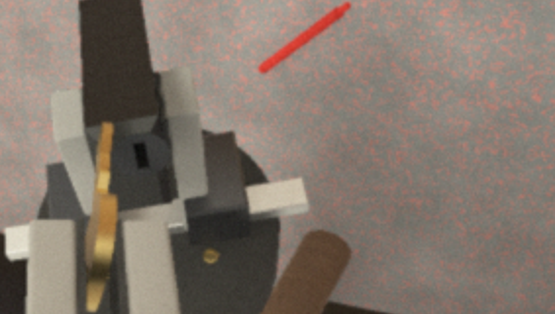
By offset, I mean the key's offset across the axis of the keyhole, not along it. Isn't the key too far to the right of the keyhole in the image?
No

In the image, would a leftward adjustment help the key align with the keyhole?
No

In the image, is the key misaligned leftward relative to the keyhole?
Yes

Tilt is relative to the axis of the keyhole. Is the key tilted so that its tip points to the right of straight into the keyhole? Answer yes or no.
yes

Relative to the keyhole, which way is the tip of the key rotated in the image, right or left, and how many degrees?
Right, 5 degrees

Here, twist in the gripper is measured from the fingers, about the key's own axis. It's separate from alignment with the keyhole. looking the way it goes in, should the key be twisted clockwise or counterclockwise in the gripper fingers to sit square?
counterclockwise

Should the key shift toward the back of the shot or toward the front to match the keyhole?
Toward the back

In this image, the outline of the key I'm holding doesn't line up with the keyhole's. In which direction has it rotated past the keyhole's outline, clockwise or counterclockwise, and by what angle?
Clockwise, 22°.

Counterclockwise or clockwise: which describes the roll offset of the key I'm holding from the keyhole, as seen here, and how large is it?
Clockwise, 22°.

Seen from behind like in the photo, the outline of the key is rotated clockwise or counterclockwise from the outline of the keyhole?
clockwise
